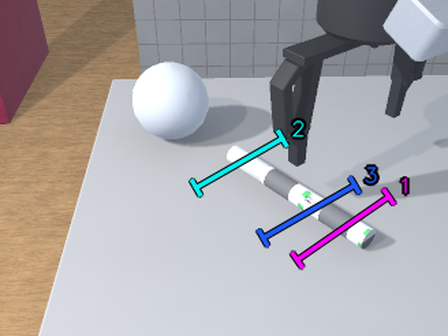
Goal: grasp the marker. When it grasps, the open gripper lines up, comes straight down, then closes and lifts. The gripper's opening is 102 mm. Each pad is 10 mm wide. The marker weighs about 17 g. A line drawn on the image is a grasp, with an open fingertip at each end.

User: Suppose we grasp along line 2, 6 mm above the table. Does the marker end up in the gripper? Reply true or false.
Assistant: true
